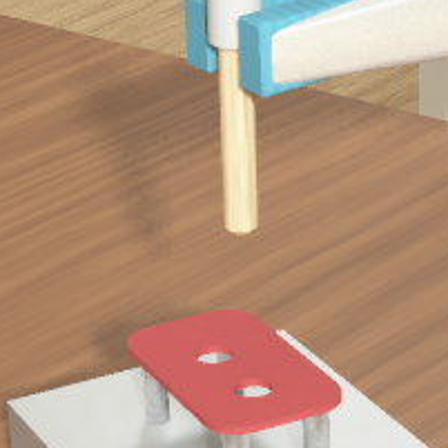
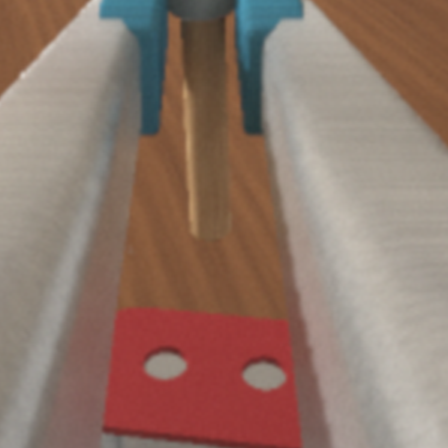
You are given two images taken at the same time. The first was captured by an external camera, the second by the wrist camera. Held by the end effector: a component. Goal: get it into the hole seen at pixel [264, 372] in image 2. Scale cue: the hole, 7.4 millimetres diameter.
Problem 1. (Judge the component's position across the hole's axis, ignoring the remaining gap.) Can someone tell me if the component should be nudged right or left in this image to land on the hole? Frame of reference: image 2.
It should be nudged right.
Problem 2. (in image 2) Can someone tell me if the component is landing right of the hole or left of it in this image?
It's landing left of it.
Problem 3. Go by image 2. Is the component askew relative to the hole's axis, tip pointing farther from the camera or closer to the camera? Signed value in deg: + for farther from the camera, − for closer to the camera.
0
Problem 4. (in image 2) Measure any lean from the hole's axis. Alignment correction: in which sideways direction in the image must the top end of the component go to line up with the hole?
Right
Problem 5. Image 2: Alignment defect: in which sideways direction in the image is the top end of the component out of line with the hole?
Left
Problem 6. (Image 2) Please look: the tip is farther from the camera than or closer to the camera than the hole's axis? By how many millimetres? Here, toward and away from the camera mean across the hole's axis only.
2.2 mm closer
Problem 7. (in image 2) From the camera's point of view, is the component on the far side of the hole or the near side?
The near side
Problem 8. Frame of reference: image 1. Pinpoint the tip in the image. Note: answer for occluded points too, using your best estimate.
(241, 230)
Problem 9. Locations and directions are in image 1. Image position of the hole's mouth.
(214, 354)
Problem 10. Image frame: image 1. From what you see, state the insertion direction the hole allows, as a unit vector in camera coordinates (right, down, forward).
[0.08, 0.87, 0.49]
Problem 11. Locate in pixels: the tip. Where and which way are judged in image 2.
(211, 233)
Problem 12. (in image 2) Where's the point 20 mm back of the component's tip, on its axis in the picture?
(206, 116)
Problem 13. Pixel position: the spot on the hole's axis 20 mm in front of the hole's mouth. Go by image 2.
(267, 272)
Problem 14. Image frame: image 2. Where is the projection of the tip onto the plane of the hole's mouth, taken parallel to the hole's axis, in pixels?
(210, 380)
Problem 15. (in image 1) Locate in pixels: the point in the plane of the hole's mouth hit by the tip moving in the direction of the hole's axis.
(247, 367)
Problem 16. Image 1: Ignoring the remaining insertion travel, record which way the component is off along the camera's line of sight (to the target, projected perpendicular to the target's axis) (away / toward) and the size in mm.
Toward, 6.6 mm
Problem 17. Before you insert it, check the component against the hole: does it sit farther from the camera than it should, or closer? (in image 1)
Closer
